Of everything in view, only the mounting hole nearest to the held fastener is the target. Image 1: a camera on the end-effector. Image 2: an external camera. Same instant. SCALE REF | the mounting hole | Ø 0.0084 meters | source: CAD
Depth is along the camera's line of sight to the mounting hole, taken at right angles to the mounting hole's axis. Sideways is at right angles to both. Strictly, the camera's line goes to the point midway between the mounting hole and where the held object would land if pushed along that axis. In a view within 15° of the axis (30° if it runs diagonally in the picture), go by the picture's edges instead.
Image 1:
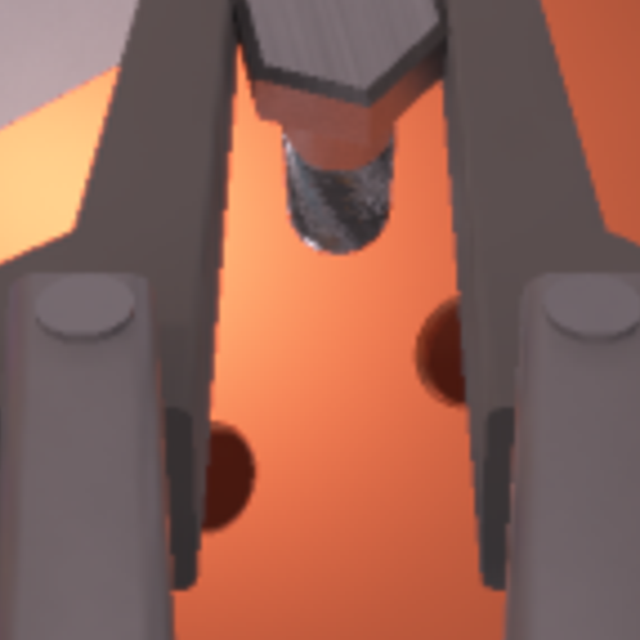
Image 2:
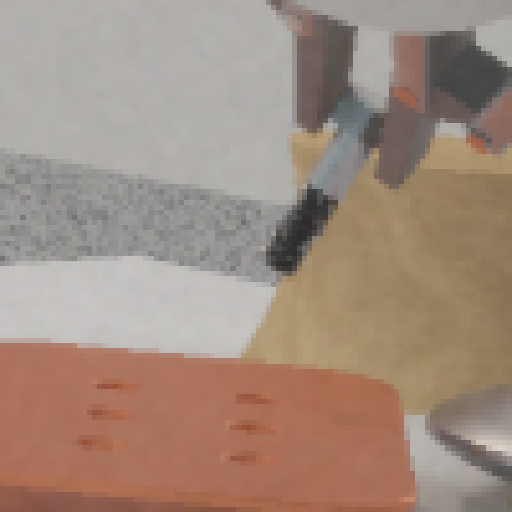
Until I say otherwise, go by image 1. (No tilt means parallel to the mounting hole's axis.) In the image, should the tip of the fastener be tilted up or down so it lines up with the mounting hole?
up

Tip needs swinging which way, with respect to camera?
Toward the camera.

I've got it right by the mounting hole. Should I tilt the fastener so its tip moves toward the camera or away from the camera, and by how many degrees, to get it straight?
Tip toward the camera, 21.1°

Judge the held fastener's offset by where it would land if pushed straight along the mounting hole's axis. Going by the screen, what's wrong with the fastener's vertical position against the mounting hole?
It's high

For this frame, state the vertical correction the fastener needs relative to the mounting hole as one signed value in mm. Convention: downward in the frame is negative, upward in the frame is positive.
-5 mm

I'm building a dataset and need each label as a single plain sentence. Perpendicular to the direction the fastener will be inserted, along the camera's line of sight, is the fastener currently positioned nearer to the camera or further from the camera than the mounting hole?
It is positioned further from the camera.
